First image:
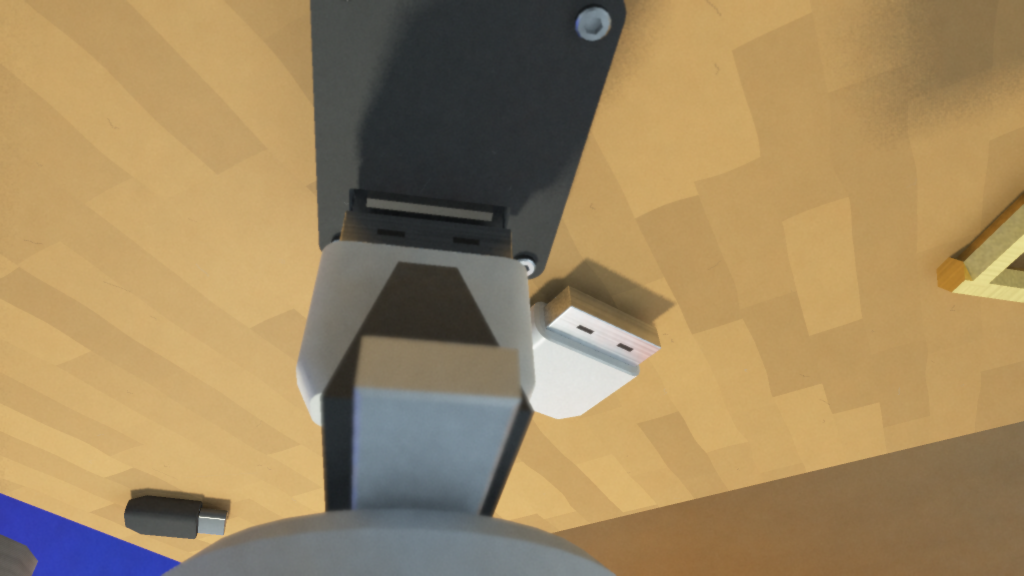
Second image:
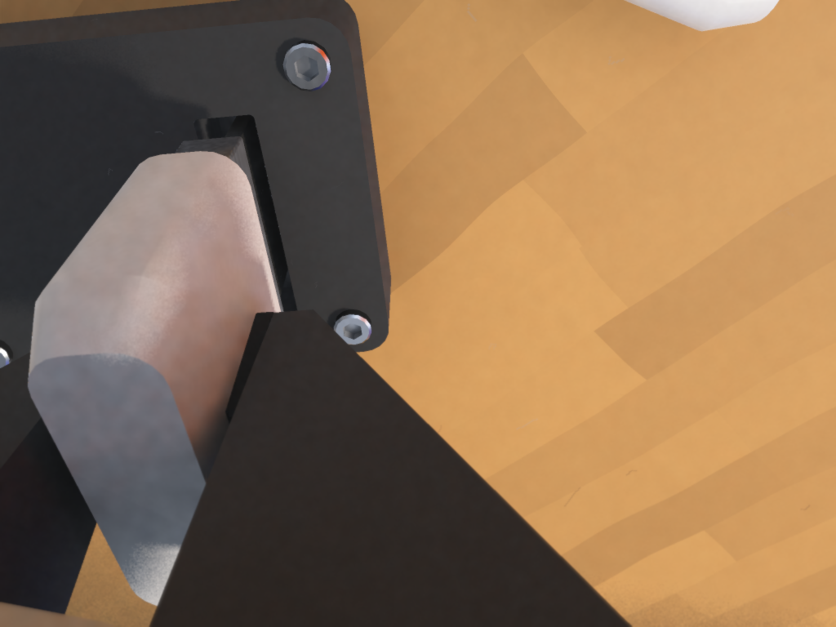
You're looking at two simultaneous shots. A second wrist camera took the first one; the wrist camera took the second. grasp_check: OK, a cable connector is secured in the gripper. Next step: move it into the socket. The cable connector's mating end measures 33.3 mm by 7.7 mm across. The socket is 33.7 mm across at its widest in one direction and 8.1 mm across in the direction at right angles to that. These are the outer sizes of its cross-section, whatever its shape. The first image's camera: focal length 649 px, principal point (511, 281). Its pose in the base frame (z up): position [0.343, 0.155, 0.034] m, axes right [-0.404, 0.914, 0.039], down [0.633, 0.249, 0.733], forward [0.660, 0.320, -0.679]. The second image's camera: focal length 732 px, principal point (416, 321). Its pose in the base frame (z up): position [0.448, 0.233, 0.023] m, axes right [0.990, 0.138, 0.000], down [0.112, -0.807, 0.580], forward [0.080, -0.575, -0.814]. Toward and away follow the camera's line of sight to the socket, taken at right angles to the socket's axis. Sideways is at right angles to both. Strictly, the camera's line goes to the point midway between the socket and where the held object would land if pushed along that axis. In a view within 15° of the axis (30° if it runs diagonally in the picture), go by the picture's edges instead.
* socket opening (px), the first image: (430, 212)
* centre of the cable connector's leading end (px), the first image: (428, 233)
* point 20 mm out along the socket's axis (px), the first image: (425, 281)
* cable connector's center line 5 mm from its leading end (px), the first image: (427, 250)
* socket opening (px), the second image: (251, 230)
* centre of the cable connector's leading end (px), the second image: (242, 254)
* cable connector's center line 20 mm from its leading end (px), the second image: (208, 342)
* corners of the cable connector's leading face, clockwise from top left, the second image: (181, 140), (242, 135), (292, 348), (242, 352)
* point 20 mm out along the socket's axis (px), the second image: (221, 309)
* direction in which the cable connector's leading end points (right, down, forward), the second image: [0.00, -0.58, 0.82]
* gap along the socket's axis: 7 mm
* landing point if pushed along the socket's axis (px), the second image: (251, 231)
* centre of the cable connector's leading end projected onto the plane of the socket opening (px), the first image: (429, 212)

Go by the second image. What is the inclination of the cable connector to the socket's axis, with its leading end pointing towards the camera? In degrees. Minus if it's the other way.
0

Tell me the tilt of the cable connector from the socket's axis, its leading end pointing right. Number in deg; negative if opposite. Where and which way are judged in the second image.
0

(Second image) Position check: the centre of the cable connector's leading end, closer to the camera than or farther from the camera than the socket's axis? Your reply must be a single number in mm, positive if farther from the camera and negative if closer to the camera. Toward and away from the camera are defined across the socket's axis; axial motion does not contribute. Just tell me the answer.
0
